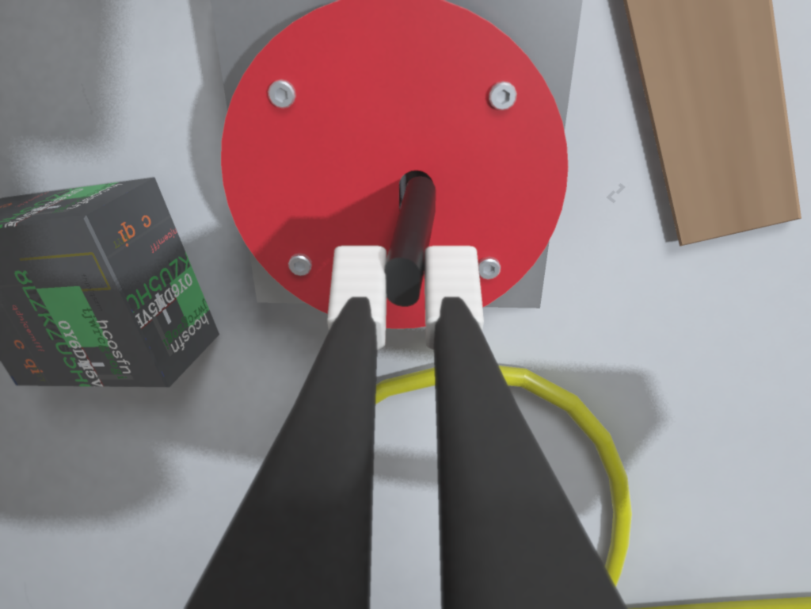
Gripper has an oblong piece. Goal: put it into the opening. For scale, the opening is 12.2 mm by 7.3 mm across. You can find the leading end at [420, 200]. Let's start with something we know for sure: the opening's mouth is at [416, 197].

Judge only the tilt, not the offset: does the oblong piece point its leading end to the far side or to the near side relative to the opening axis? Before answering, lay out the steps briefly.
Leading end at [420, 200]
20 mm back along its center line: [407, 258]
If it were straight, that would be at [418, 242]
The difference has a component of 16.8 px to the far side
At about 4.96 px/mm, that's 16.8 / 4.96 = 3.4 mm
Its back end leans asin(3.4 / 20) = 10° that way, so its leading end points to the near side
Answer: Near side
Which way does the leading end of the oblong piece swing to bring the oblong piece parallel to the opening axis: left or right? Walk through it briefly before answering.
Leading end at [420, 200]
20 mm back along its center line: [407, 258]
If it were straight, that would be at [418, 242]
The difference has a component of 10.1 px left
At about 5.53 px/mm, that's 10.1 / 5.53 = 1.8 mm
Its back end leans asin(1.8 / 20) = 5° that way, so its leading end points right
Answer: Left
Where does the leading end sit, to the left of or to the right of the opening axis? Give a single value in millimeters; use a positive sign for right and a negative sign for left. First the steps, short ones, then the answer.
Leading end at [420, 200], opening at [416, 197]
Gap along the axis ≈ 2.1 mm
Pushed straight in, it lands at [421, 196]
Its miss has a component of 4.9 px right
Scale that way ≈ 4.75 px/mm
Offset = 4.9 / 4.75 = 1.0 mm
Answer: 1.0
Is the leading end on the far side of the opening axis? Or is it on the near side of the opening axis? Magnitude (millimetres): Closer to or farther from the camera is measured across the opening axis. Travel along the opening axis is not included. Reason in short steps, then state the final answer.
Leading end at [420, 200], opening at [416, 197]
Gap along the axis ≈ 2.1 mm
Pushed straight in, it lands at [421, 196]
Its miss has a component of 2.0 px to the near side
Scale that way ≈ 4.48 px/mm
Offset = 2.0 / 4.48 = 0.4 mm
Answer: 0.4 mm to the near side
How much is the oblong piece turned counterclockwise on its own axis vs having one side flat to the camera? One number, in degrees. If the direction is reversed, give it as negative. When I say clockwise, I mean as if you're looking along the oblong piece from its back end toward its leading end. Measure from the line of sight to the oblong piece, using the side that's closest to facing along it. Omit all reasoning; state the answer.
11
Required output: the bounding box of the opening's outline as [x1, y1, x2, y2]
[398, 170, 433, 224]
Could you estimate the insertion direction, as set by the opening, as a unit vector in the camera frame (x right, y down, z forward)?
[0.04, -0.53, 0.85]
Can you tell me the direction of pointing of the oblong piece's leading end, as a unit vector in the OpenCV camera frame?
[0.14, -0.65, 0.74]
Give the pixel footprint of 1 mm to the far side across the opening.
4.5
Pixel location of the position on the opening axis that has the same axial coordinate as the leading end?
[415, 201]
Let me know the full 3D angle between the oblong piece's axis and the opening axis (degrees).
11
